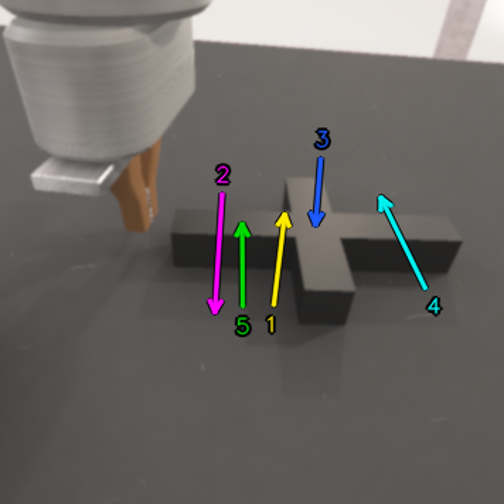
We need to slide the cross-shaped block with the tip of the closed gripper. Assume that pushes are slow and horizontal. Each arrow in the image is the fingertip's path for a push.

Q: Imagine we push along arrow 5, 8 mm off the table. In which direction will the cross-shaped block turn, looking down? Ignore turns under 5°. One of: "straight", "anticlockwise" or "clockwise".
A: clockwise

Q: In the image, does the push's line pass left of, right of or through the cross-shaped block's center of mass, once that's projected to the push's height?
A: Left of it

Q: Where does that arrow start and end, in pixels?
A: From (242, 306) to (242, 224)
